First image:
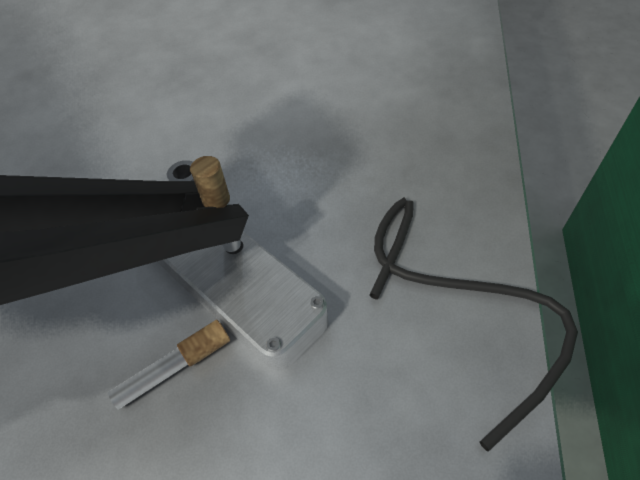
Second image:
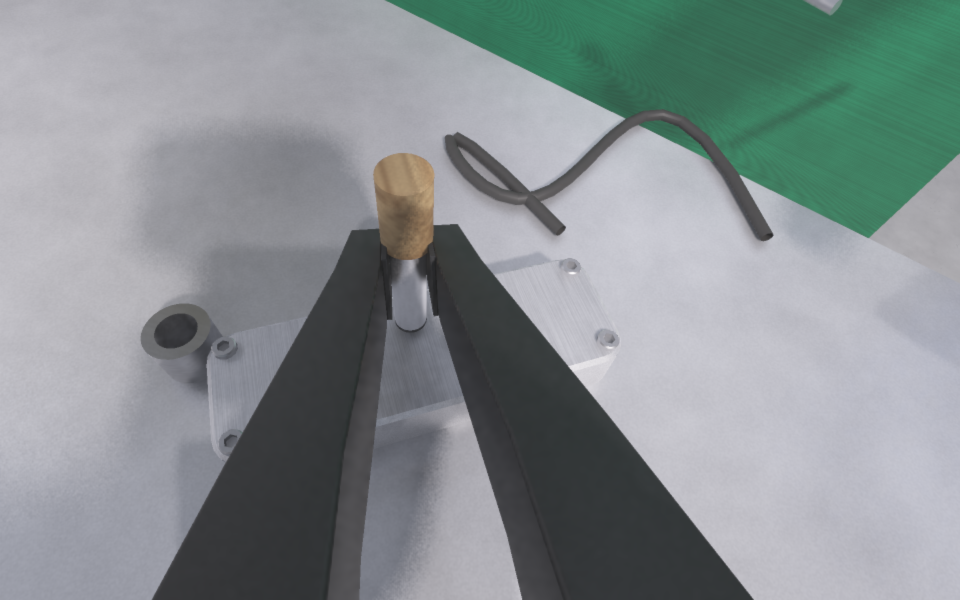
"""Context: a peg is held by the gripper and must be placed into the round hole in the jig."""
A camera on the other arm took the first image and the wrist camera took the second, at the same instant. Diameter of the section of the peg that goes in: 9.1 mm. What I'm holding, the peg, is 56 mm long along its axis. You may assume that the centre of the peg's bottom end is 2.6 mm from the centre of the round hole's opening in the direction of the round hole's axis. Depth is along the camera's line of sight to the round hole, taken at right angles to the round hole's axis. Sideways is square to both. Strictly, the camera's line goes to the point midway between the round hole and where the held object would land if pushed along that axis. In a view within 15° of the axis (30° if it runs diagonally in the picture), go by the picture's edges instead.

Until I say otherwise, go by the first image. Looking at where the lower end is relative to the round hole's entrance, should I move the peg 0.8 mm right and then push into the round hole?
Yes. It's already straight, so go ahead.
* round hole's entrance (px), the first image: (234,246)
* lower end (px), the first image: (231,244)
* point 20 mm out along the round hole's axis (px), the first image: (225,222)
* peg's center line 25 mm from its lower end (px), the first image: (221,213)
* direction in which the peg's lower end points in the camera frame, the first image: [0.05, 0.58, 0.82]
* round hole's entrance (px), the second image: (410,318)
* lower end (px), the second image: (410,316)
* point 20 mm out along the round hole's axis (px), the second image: (408,279)
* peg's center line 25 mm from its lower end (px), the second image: (408,264)
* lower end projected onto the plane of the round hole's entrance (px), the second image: (411,321)
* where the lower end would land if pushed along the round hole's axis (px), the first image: (232,247)
